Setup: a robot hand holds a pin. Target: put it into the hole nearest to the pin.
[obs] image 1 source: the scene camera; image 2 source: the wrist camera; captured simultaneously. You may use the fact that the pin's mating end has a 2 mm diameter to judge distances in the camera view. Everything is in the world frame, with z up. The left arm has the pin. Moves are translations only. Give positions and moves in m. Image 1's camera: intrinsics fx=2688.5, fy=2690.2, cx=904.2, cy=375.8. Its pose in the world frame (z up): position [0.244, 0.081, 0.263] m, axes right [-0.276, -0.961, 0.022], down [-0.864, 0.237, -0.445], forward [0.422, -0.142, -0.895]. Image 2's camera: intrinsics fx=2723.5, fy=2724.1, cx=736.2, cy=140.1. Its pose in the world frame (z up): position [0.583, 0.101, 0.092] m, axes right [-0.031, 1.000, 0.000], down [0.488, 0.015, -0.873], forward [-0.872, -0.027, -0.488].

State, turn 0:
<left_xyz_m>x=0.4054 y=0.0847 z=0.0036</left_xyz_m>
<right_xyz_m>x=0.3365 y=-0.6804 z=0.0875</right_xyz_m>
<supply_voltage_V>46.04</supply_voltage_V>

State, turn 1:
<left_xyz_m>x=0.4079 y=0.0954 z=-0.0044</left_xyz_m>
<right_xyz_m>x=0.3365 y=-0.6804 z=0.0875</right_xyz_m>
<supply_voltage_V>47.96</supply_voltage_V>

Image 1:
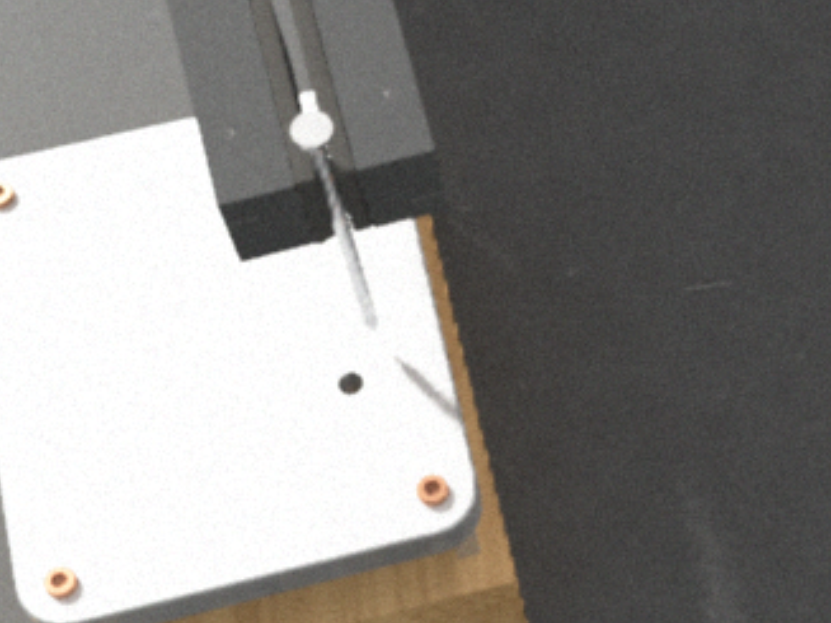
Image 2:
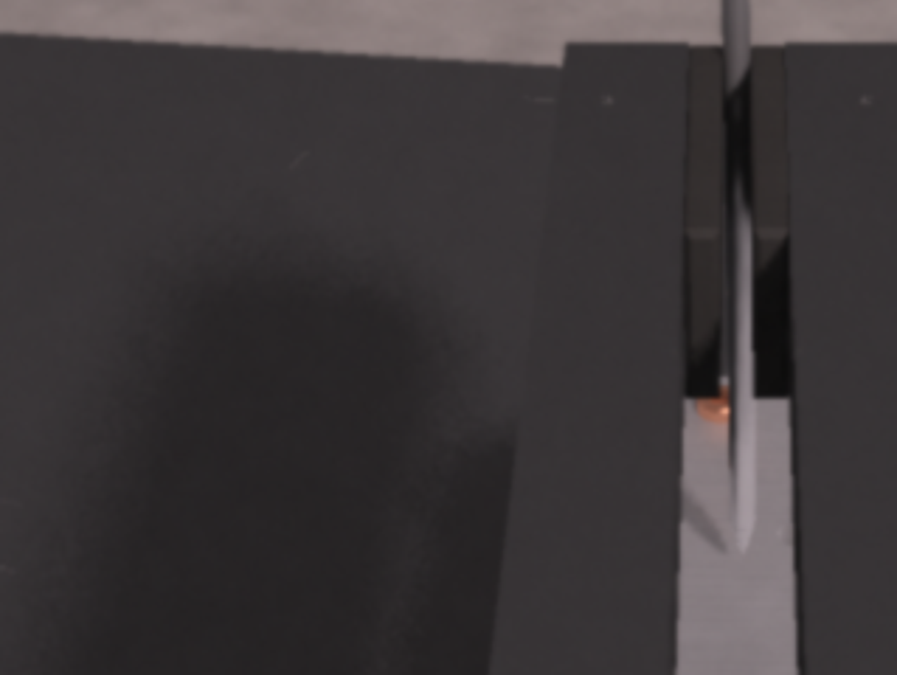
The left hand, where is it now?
x=0.4079 y=0.0954 z=-0.0044
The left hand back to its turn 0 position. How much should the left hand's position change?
x=-0.0025 y=-0.0107 z=0.0080
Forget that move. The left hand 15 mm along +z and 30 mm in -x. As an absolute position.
x=0.3779 y=0.0954 z=0.0106
